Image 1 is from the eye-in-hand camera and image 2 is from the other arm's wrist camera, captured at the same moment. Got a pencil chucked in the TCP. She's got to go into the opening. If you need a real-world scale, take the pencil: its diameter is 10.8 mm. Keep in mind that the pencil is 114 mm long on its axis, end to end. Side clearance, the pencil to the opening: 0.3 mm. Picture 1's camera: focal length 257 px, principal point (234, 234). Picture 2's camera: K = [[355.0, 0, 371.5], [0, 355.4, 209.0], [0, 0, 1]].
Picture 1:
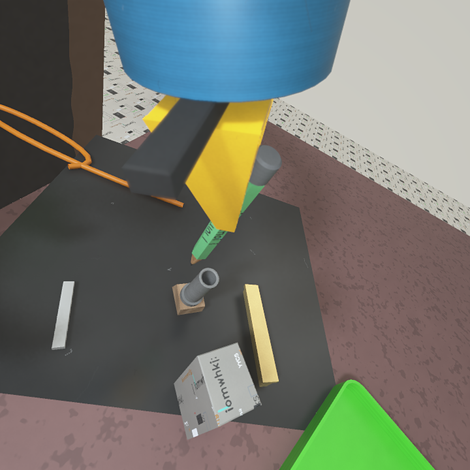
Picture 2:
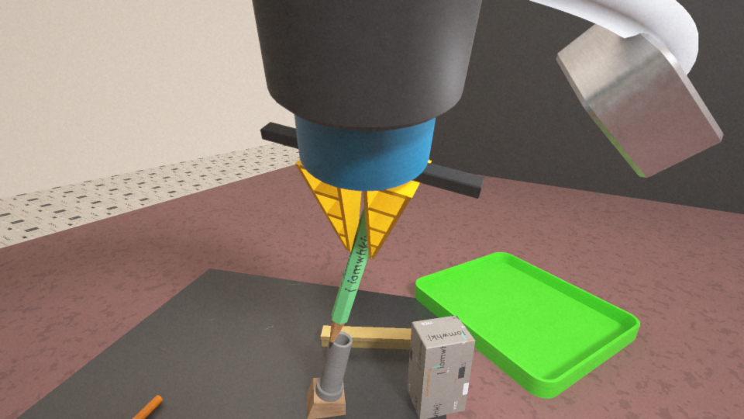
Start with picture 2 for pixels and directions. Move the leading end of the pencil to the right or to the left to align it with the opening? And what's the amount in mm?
6.0 mm right

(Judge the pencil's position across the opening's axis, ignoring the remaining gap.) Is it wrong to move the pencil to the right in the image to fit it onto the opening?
No

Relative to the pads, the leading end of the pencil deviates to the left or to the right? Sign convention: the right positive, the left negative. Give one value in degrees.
-6

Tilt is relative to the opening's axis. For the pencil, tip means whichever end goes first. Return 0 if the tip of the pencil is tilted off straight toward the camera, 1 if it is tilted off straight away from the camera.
1

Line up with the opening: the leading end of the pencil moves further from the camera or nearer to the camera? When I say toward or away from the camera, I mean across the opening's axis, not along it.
further

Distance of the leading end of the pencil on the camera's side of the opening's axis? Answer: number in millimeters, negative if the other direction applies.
15.4
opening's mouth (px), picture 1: (209, 277)
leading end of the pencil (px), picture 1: (191, 264)
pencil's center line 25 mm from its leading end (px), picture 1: (200, 251)
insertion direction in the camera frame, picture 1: [-0.43, 0.46, 0.78]
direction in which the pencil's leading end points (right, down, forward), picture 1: [-0.38, 0.42, 0.82]
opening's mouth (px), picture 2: (341, 338)
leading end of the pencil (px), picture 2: (329, 347)
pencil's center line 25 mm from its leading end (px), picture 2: (339, 316)
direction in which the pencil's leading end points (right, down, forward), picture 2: [-0.28, 0.89, 0.36]
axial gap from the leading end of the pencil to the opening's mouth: 3.7 mm
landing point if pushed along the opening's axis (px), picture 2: (328, 352)
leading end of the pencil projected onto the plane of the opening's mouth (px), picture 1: (189, 266)

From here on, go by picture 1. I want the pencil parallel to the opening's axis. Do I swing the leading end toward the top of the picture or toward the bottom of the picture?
down
